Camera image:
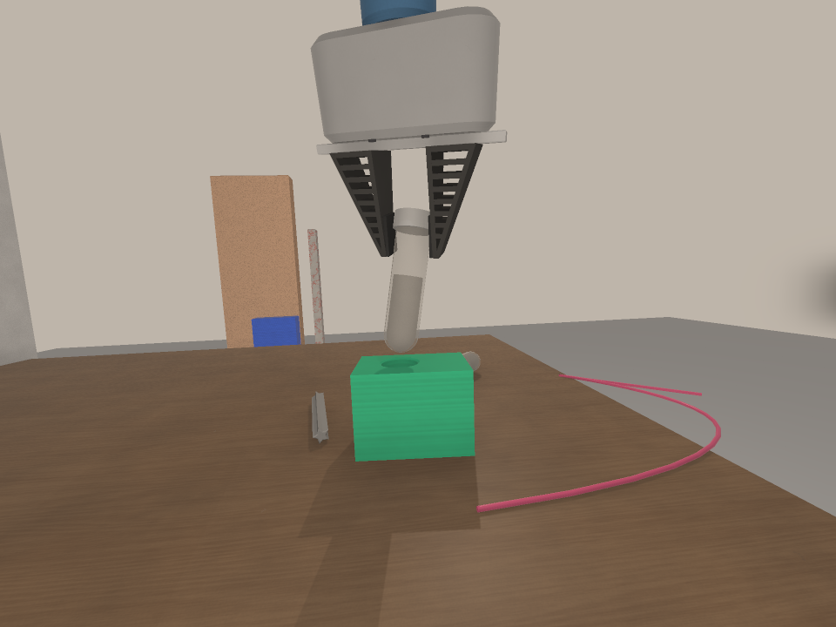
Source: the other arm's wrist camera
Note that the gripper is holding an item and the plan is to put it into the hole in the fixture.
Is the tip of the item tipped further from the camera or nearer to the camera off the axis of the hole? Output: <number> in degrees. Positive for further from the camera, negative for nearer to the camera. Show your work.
If it were straight, the item would be seen about 77° from end-on
It's seen about 80° from end-on
Its tail end leans 80 - 77 = 3° further from the camera, so its tip points nearer to the camera
Answer: -3
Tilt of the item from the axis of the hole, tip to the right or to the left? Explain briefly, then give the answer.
Tip at (399, 351)
50 mm back along its center line: (407, 285)
If it were straight, that would be at (396, 285)
The difference has a component of 11.0 px to the right
At about 1.35 px/mm, that's 11.0 / 1.35 = 8.1 mm
Its tail end leans asin(8.1 / 50) = 9° that way, so its tip points to the left
Answer: left
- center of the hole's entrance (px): (399, 362)
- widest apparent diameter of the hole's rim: 37 px
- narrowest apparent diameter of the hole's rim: 9 px
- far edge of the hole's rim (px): (399, 357)
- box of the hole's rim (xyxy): [381, 357, 417, 367]
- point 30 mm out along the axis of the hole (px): (397, 323)
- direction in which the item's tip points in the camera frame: [-0.12, 0.99, 0.04]
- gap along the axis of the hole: 9.8 mm
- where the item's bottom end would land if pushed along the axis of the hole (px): (399, 364)
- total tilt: 10°
